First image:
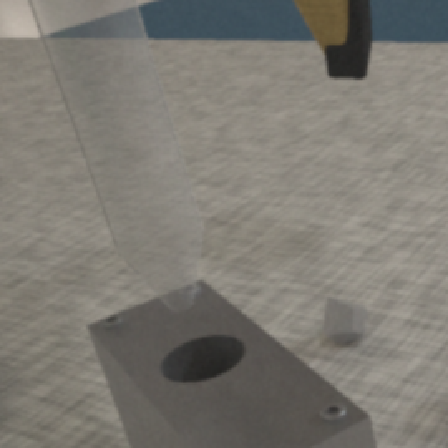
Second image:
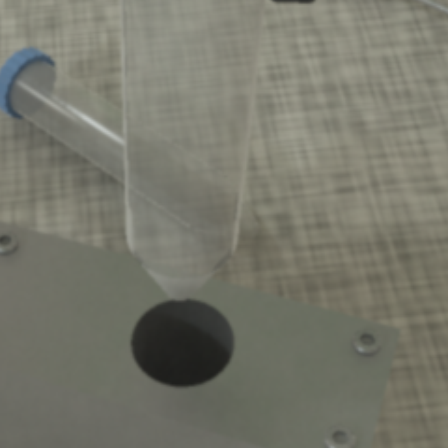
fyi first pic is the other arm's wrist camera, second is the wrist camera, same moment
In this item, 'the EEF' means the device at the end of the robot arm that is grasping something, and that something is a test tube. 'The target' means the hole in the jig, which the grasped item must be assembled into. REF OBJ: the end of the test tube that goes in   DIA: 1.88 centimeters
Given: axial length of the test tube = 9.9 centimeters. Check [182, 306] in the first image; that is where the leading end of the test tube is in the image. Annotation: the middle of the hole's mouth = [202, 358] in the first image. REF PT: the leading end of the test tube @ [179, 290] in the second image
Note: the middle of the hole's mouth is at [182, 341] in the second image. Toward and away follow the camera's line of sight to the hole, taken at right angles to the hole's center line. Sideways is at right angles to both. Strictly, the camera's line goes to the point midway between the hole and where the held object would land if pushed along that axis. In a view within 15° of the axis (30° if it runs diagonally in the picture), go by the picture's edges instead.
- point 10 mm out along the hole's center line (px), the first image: [192, 322]
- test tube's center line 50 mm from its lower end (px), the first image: [112, 90]
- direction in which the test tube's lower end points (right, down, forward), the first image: [0.14, 0.88, 0.46]
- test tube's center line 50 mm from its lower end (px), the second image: [188, 91]
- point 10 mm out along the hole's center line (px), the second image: [181, 312]
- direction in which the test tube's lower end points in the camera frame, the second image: [0.00, 0.60, 0.80]
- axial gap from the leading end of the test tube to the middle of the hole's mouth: 15.1 mm
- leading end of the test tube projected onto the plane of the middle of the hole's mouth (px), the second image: [181, 334]
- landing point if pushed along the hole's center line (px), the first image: [198, 361]
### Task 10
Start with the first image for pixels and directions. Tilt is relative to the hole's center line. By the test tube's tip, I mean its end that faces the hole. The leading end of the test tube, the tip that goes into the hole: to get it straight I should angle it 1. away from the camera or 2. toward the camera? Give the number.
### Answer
1
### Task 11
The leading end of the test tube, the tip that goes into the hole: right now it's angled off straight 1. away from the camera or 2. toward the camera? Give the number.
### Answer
2
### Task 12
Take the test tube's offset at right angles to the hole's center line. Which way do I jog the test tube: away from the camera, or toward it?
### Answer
away
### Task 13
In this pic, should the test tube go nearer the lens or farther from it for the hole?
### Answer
Farther
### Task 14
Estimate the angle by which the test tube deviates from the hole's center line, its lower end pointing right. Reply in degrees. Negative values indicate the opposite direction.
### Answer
+1.3
